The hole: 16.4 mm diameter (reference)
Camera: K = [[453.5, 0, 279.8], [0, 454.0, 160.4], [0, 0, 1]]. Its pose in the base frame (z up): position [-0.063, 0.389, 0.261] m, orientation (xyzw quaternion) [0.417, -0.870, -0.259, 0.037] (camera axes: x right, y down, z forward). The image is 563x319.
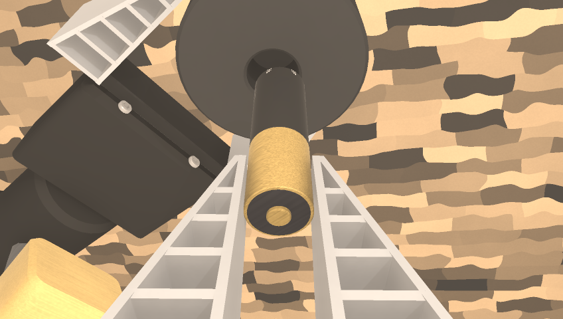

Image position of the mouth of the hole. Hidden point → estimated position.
(272, 75)
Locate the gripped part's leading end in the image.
(279, 88)
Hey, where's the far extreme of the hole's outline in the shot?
(272, 98)
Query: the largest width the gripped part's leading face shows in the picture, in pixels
50
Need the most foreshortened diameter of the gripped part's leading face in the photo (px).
43
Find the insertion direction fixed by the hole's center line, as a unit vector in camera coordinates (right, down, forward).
[0.00, -0.63, 0.78]
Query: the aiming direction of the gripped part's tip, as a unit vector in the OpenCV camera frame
[0.00, -0.63, 0.78]
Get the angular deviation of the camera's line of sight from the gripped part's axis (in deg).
29.7
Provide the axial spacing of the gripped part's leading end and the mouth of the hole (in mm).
11.6
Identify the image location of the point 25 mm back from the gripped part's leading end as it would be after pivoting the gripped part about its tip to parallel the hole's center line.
(279, 140)
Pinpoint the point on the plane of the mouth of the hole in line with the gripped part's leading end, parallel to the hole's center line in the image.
(279, 69)
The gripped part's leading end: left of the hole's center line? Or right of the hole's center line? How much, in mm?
2.2 mm right
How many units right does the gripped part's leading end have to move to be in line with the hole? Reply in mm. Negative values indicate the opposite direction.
-2.2
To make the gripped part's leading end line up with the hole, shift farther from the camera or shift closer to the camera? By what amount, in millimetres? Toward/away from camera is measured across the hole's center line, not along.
2.1 mm farther
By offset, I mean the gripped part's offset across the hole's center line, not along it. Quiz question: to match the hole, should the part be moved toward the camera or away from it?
Away from it
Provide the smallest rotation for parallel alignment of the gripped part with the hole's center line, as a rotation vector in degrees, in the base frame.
[0, 0, 0]
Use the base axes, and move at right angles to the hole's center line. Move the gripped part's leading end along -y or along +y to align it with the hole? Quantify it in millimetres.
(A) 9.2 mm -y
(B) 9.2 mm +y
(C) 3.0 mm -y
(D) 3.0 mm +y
D
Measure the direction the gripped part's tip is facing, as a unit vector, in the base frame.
[0.22, 0.00, -0.98]
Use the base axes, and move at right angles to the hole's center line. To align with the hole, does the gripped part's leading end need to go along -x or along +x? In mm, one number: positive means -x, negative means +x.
0.0
